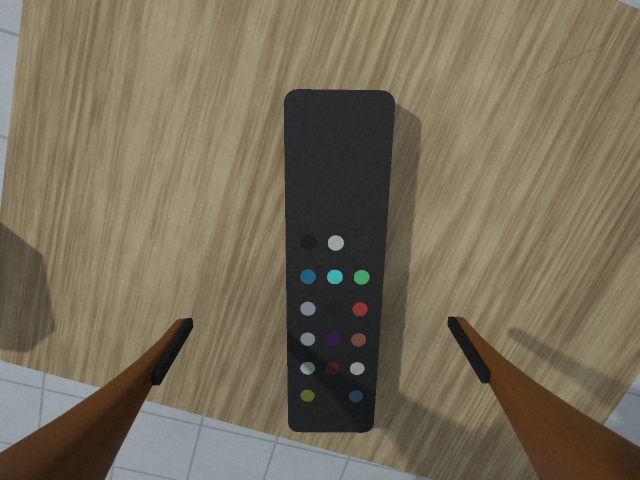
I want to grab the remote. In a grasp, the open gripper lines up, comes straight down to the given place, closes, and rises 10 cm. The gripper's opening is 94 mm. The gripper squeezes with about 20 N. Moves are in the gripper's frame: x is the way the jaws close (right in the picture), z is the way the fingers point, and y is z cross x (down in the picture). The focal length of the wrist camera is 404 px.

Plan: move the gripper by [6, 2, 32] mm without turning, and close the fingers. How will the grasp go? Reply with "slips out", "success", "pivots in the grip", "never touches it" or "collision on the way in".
never touches it
